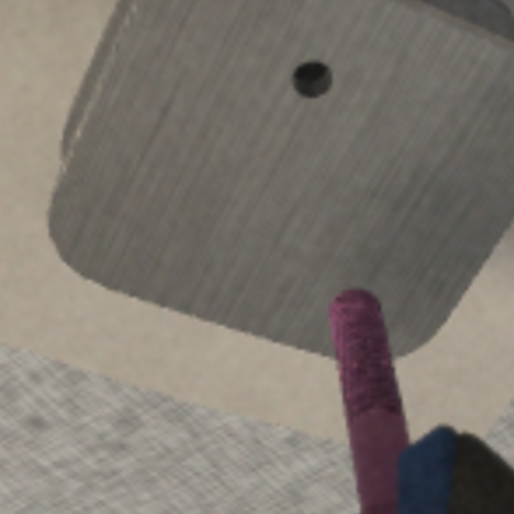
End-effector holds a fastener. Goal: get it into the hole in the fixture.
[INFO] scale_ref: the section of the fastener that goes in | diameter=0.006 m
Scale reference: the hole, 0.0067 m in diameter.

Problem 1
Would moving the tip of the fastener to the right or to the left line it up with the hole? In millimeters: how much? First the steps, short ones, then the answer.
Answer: Tip at [354, 307], hole at [312, 79]
Gap along the axis ≈ 58.8 mm
Pushed straight in, it lands at [305, 73]
Its miss has a component of 5.6 px to the left
Scale that way ≈ 6.23 px/mm
Offset = 5.6 / 6.23 = 0.9 mm
Final answer: 0.9 mm right

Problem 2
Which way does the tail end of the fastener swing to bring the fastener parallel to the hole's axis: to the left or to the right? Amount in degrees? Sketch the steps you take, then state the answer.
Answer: Tip at [354, 307]
30 mm back along its center line: [391, 504]
If it were straight, that would be at [400, 509]
The difference has a component of 7.1 px to the left
At about 10.98 px/mm, that's 7.1 / 10.98 = 0.6 mm
Its tail end leans asin(0.6 / 30) = 1° that way, so its tip points to the right
Final answer: 1 deg right

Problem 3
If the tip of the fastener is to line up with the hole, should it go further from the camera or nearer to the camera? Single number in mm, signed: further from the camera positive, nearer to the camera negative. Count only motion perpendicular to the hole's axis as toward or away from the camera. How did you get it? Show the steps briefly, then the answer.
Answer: Tip at [354, 307], hole at [312, 79]
Gap along the axis ≈ 58.8 mm
Pushed straight in, it lands at [305, 73]
Its miss has a component of 7.9 px nearer to the camera
Scale that way ≈ 5.52 px/mm
Offset = 7.9 / 5.52 = 1.4 mm
Final answer: 1.4
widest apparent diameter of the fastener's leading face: 51 px
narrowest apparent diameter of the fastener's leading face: 39 px
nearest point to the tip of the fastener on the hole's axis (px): [364, 315]
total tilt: 2 deg
